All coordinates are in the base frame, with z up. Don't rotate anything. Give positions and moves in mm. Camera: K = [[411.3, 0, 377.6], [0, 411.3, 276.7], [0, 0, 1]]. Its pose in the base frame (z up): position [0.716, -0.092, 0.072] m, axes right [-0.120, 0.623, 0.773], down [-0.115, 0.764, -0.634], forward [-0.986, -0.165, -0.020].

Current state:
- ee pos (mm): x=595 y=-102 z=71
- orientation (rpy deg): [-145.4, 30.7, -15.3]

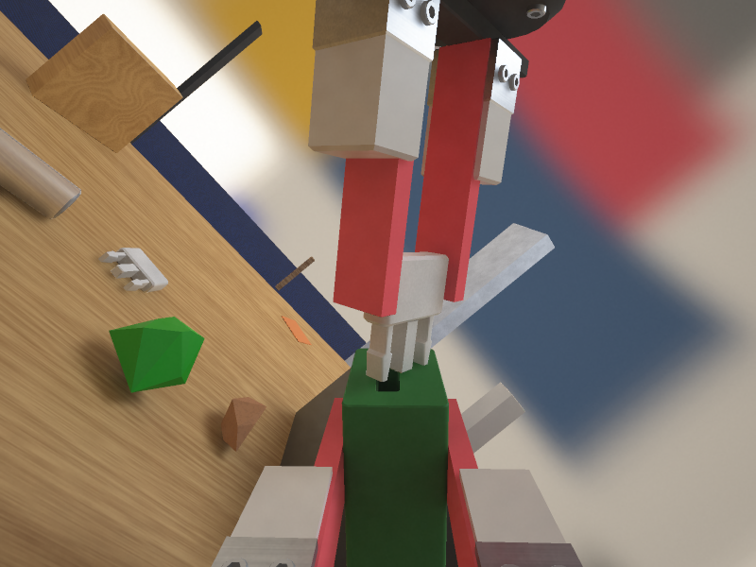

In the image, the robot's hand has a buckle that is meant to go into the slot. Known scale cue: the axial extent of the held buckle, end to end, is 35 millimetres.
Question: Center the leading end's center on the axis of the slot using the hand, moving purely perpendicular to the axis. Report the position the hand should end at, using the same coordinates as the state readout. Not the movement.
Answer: x=594 y=-104 z=69
